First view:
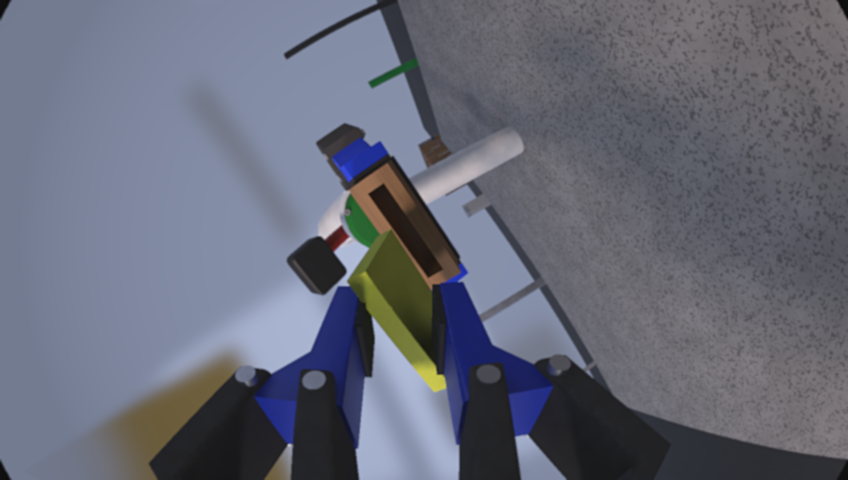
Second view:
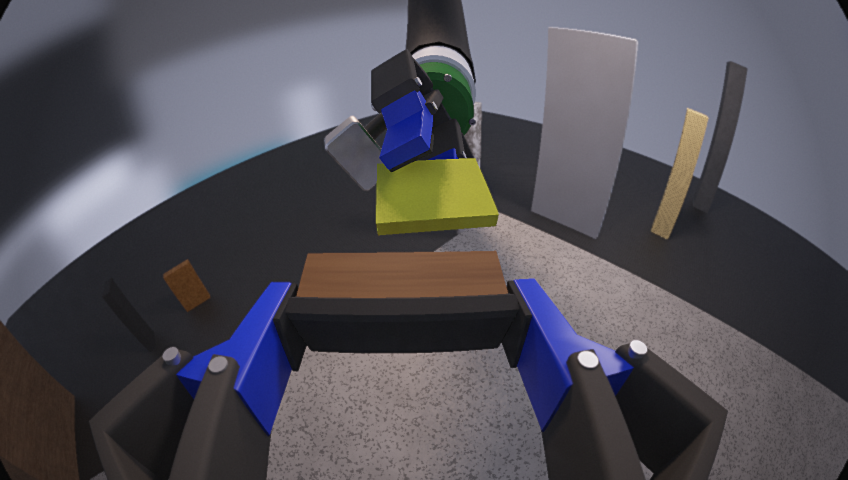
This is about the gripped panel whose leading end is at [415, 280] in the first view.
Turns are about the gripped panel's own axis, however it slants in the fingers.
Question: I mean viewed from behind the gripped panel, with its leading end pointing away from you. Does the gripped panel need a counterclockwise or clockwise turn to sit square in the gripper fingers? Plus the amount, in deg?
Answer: Clockwise, 30°
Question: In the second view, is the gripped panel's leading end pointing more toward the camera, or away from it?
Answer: Toward
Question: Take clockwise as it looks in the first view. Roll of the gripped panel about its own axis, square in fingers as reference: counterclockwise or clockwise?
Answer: Counterclockwise
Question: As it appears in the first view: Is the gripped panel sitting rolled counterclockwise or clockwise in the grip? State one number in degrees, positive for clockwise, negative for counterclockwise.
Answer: -30
